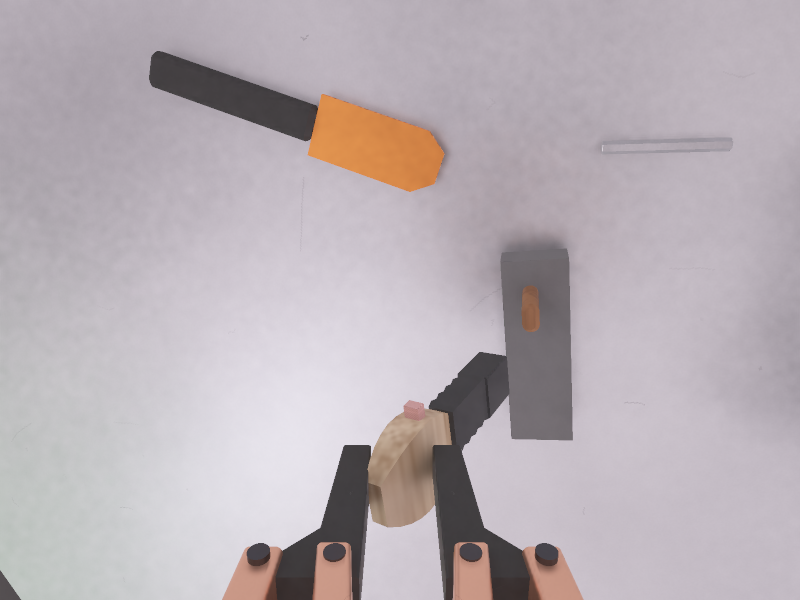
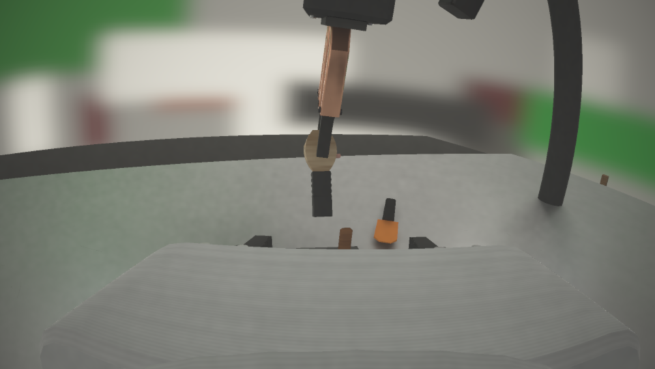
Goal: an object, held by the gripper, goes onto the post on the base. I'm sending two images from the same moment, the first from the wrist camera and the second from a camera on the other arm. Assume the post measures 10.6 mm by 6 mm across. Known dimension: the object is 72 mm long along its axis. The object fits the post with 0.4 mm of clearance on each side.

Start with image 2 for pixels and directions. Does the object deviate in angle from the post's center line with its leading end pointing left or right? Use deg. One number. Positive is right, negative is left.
+7
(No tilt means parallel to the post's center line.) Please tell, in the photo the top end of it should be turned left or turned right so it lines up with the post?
right
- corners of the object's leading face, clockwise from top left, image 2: (312, 216), (330, 215), (332, 216), (314, 217)
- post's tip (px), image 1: (530, 319)
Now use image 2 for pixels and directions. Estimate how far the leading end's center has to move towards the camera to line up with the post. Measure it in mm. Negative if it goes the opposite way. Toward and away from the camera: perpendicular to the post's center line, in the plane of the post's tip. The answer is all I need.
+8.6
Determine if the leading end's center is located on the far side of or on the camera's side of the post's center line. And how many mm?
far side, 8.6 mm
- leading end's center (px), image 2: (322, 216)
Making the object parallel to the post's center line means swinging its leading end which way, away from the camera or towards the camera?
away
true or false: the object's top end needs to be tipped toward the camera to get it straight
true
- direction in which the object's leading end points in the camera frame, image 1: [0.55, -0.37, 0.75]
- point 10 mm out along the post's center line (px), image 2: (347, 217)
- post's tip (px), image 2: (346, 228)
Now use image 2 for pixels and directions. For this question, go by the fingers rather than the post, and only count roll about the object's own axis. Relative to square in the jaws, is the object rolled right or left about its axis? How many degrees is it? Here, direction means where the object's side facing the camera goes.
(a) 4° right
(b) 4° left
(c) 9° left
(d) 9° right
d
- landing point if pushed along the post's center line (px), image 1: (495, 366)
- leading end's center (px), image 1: (494, 372)
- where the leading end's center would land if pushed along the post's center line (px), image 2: (321, 221)
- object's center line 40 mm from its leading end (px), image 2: (320, 168)
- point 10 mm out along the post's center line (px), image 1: (530, 331)
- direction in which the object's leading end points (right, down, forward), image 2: [0.03, 1.00, -0.04]
